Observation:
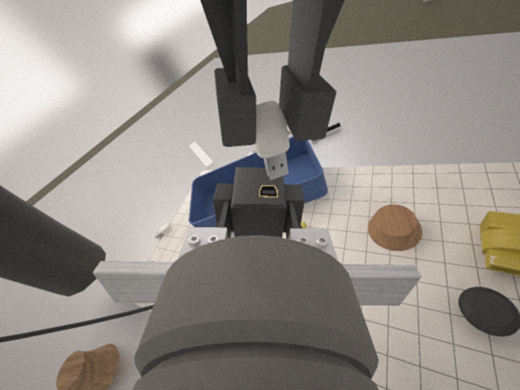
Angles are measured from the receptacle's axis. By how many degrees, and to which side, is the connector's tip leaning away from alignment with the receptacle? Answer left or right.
12 degrees, right

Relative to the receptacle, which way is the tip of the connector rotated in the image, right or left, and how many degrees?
Right, 12 degrees

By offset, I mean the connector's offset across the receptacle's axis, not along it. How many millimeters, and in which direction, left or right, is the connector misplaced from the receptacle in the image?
3.3 mm, right

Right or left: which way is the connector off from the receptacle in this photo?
It's off to the right.

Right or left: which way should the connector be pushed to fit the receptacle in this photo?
It should be pushed to the left.

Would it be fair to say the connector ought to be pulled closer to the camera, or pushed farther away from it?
pushed

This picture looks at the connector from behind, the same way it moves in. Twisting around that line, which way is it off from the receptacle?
Counterclockwise.

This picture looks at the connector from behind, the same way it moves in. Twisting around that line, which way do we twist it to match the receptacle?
Clockwise.

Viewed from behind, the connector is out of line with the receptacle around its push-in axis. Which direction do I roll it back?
Clockwise
